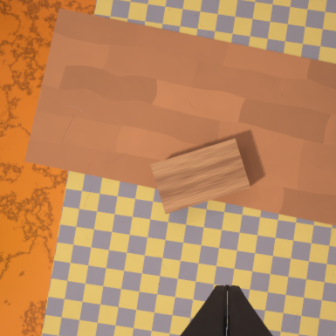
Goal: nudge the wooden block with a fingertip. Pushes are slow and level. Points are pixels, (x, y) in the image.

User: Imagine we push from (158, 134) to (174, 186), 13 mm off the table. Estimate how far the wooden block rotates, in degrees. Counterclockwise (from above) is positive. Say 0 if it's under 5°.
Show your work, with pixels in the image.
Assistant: In the image, it goes mostly down.
The center of mass is at (201, 176).
The push's line passes left of the center of mass.
Pushing down, left of the center of mass, turns it counterclockwise.
Answer: 29
